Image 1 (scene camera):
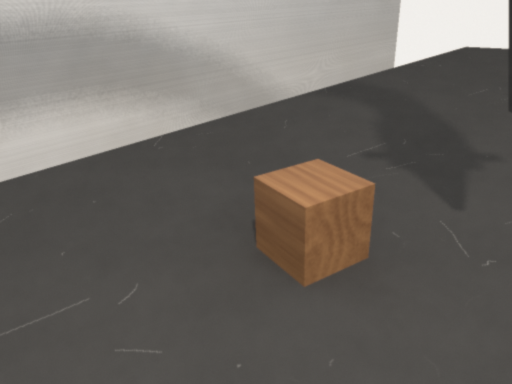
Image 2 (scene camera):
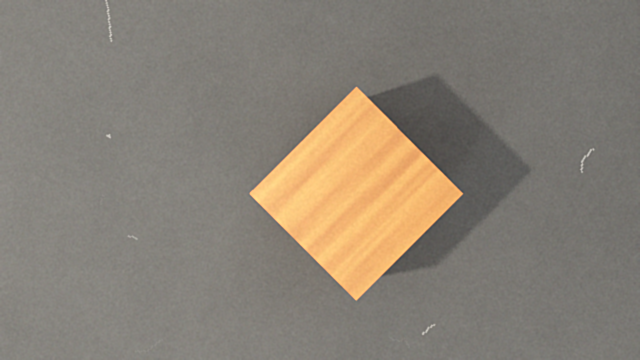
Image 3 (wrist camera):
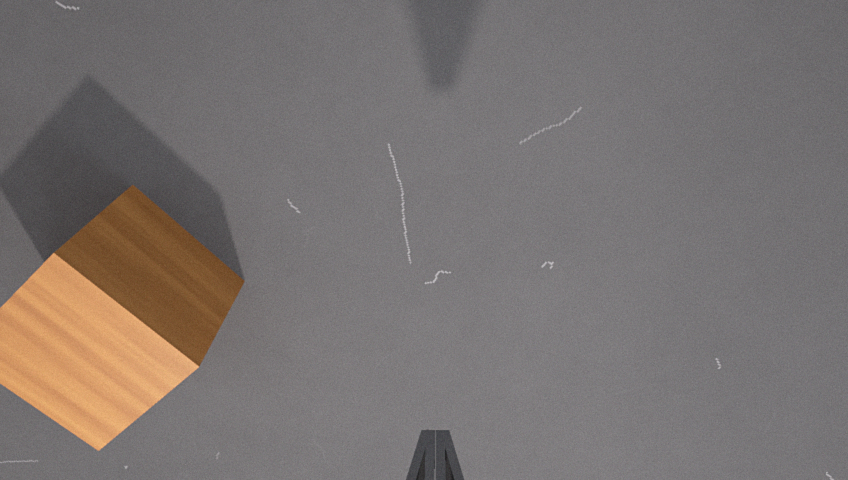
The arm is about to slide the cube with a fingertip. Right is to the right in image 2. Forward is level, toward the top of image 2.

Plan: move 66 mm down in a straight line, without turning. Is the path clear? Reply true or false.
true
